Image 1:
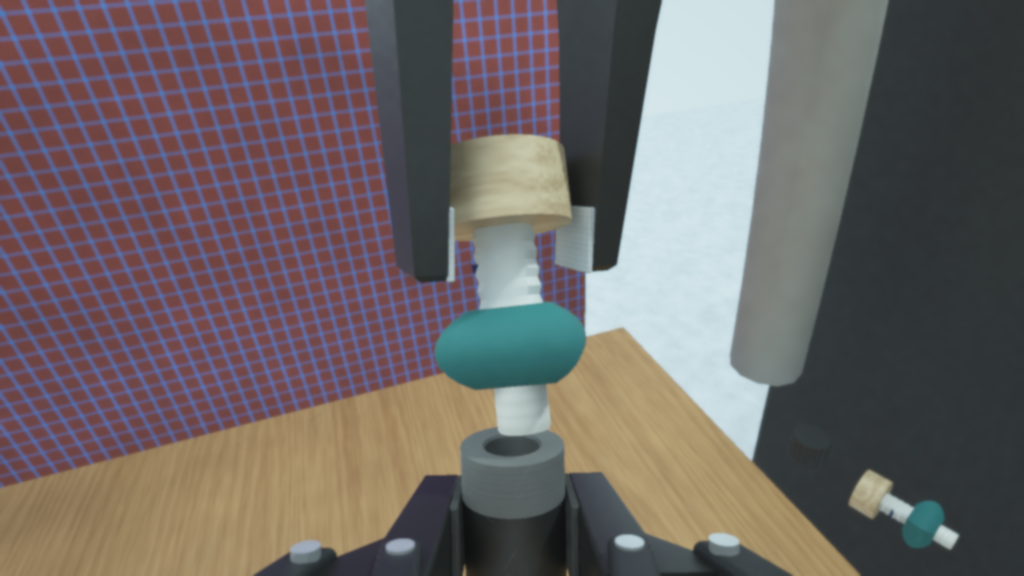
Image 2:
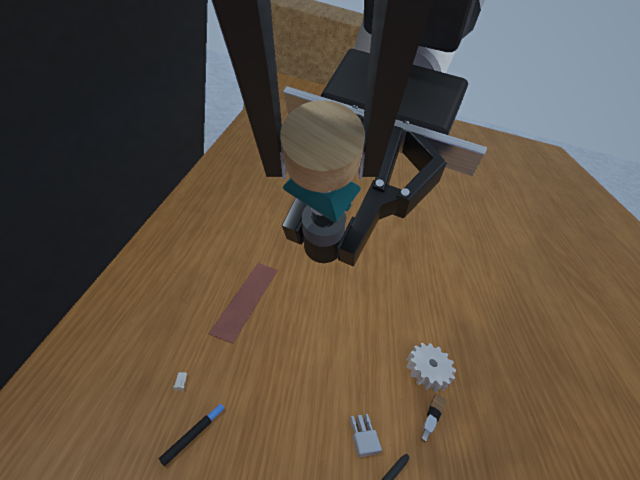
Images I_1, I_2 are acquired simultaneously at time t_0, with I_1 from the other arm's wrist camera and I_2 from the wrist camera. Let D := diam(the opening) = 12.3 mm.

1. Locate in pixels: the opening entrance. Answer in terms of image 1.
[512, 444]
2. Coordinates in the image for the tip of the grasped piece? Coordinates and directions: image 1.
[524, 429]
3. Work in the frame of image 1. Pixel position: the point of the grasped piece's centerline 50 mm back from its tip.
[500, 203]
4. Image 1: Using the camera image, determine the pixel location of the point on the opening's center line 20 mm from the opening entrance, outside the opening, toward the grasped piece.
[509, 356]
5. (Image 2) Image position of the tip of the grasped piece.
[321, 205]
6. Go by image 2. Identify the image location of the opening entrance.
[324, 216]
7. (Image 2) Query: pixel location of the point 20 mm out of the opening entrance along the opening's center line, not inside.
[324, 193]
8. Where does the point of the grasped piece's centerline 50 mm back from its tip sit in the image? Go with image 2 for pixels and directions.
[322, 150]
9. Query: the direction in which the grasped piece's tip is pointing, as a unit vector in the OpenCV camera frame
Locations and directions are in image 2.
[-0.01, 0.36, 0.93]
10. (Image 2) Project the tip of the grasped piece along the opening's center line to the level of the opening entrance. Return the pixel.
[321, 210]
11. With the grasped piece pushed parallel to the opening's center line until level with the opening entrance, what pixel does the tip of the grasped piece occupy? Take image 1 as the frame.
[525, 448]
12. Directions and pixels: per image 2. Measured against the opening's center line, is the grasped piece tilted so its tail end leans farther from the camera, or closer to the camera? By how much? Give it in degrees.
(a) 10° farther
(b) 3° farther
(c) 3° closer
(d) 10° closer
d
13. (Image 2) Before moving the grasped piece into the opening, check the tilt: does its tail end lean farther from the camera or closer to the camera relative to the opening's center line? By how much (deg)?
closer, 10°
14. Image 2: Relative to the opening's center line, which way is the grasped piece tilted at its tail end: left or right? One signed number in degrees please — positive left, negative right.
0
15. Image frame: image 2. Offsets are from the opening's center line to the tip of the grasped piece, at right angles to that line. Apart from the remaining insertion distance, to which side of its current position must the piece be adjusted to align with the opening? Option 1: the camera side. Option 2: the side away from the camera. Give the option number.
1
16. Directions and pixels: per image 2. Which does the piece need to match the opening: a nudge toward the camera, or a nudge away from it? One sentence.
It needs a nudge toward the camera.
